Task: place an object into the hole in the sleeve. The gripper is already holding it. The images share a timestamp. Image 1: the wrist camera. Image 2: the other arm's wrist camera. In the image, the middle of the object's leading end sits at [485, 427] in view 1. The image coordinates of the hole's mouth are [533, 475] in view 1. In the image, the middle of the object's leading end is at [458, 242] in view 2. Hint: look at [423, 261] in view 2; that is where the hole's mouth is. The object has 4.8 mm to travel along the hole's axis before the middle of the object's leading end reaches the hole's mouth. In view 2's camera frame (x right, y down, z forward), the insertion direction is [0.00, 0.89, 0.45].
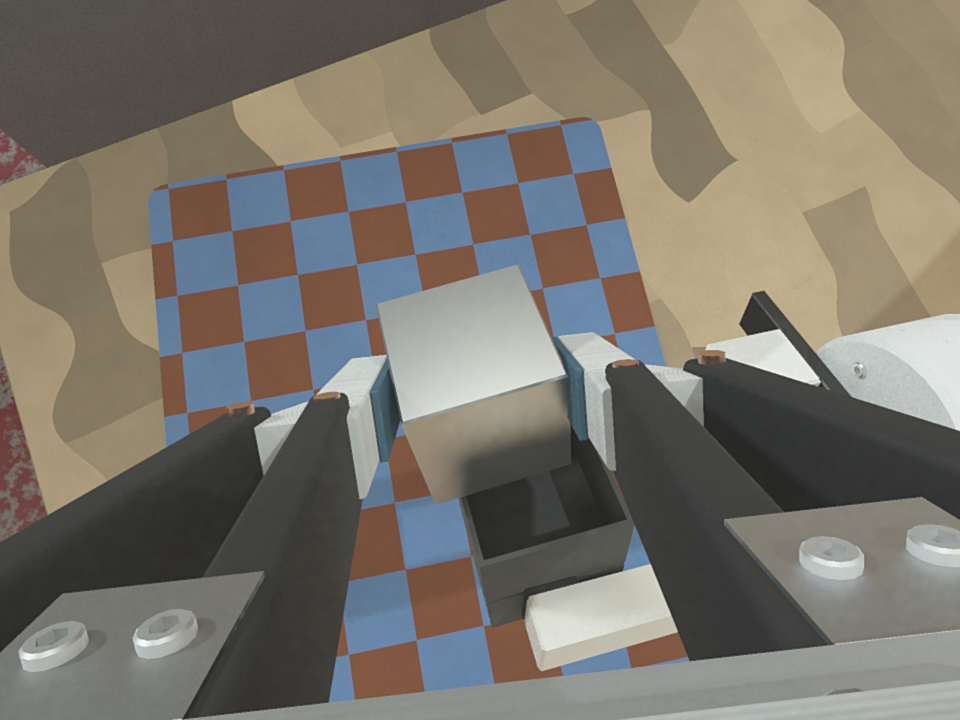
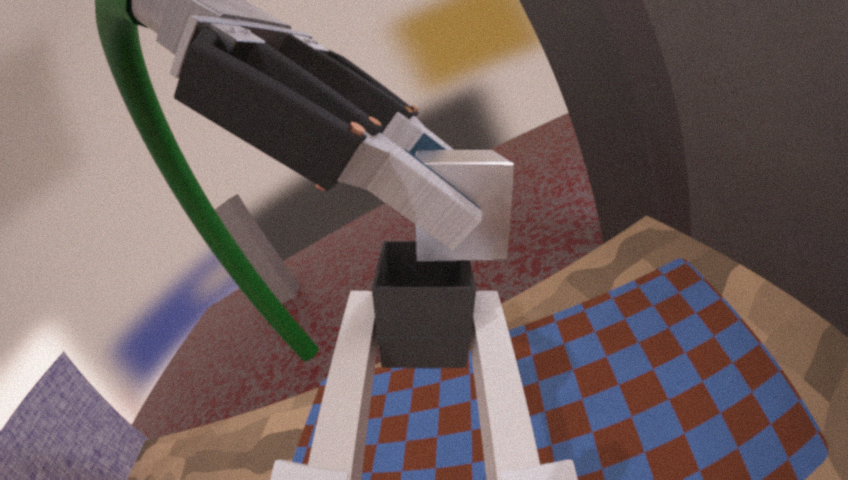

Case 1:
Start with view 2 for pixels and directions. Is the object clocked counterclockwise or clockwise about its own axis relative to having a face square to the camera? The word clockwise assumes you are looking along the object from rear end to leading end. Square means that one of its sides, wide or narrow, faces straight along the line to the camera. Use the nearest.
counterclockwise
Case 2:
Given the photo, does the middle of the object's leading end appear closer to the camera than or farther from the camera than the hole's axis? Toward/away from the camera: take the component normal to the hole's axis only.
farther
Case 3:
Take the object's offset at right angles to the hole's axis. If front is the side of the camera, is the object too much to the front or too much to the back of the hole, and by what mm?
Too much to the back, 9.3 mm.
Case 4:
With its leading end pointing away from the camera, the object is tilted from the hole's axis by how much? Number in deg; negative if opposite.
-3
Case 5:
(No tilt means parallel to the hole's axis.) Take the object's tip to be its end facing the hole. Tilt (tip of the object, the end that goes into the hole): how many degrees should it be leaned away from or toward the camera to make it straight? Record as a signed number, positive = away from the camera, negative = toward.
3°
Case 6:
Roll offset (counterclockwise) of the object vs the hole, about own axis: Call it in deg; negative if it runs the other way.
0
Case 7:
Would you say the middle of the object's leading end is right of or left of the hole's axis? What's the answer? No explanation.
right
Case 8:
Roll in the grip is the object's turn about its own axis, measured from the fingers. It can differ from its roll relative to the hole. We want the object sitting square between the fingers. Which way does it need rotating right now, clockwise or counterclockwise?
It needs rotating clockwise, by 9°.
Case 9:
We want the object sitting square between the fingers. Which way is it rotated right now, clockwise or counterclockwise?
Right now it's rotated counterclockwise, by 9°.
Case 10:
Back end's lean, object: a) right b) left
b
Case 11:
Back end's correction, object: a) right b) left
a
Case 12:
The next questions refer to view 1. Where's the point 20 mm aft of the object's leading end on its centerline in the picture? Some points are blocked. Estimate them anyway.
[475, 384]
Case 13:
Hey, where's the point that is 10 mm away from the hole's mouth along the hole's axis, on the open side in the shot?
[532, 455]
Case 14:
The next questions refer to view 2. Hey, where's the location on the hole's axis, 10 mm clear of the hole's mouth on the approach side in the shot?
[423, 240]
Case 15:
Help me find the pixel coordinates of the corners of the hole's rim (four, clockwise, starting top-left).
[385, 242], [462, 242], [472, 286], [375, 286]
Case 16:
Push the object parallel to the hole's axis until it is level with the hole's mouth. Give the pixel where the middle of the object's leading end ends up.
[457, 252]
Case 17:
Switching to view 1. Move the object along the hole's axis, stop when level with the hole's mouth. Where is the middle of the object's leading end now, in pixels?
[487, 437]
